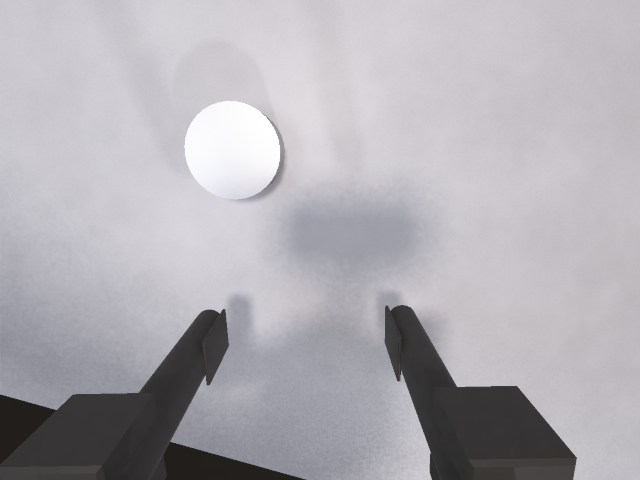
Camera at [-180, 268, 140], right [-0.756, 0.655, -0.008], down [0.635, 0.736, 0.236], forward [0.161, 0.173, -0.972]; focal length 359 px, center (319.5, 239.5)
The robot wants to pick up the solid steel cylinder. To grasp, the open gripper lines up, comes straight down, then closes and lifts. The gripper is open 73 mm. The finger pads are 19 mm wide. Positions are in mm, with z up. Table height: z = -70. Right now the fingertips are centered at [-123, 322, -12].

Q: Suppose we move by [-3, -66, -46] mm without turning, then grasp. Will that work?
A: No
